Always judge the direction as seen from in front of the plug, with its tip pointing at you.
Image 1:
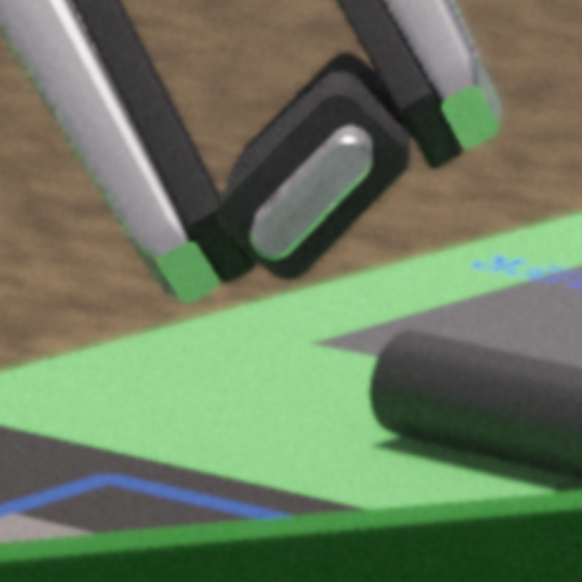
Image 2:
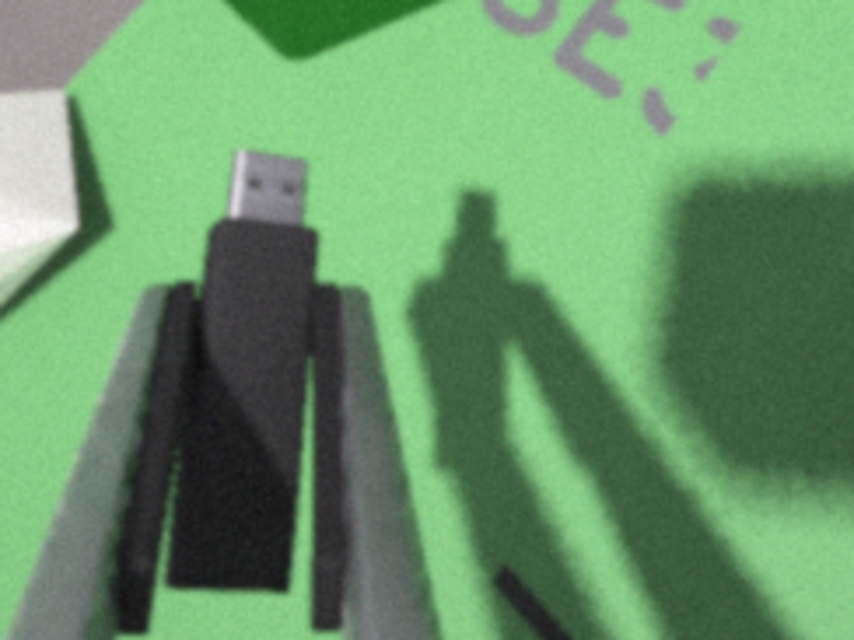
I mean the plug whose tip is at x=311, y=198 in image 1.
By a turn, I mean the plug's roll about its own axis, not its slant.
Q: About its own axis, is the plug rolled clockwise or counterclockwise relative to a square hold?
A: Counterclockwise
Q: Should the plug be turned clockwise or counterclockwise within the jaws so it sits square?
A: Clockwise
